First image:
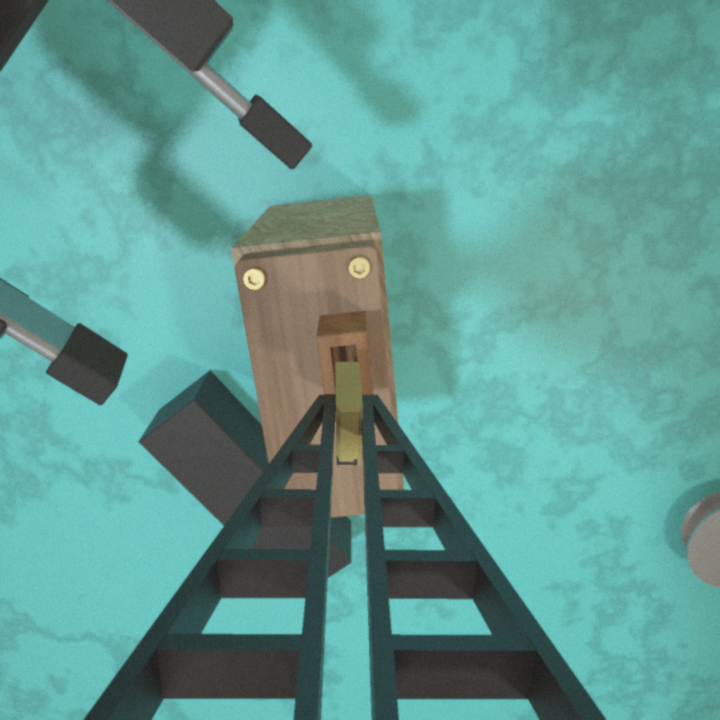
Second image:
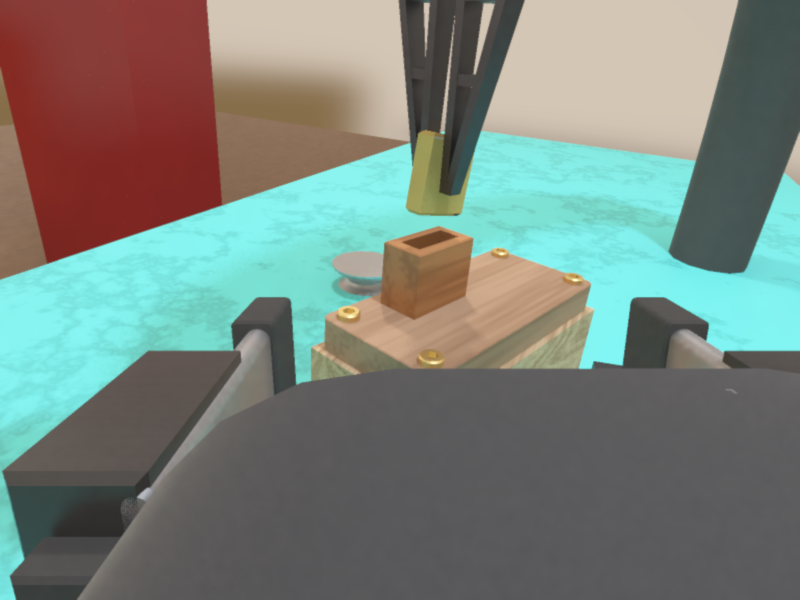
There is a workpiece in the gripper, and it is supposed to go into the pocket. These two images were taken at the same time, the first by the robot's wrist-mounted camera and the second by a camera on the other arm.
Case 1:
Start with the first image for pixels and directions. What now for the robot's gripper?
Tilt the workpiece's tail end 9.0 degrees toward the viewer, pivoting on its leading end. Roll it 6.6 degrees anticlockwise, as seen from its tail end. Then guide it straight in.
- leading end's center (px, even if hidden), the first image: (347, 388)
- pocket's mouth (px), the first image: (346, 376)
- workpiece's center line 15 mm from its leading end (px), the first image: (348, 421)
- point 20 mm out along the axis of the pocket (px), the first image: (346, 407)
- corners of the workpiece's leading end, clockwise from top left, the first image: (339, 363), (355, 363), (354, 412), (339, 412)
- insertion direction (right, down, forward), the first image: [-0.01, -0.36, 0.93]
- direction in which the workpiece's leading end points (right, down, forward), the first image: [-0.03, -0.50, 0.86]
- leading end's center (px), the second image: (433, 214)
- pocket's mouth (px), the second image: (430, 239)
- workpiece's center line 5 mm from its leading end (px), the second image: (436, 196)
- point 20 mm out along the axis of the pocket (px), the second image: (437, 171)
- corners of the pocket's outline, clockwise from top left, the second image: (400, 242), (440, 230), (458, 236), (419, 249)
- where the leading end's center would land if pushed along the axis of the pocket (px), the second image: (430, 239)
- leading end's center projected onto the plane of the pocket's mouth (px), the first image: (347, 377)
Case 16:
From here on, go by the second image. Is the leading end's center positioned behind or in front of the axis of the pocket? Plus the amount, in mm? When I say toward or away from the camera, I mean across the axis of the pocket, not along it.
0 mm
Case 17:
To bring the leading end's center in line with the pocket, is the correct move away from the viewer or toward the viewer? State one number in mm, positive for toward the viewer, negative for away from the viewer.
0
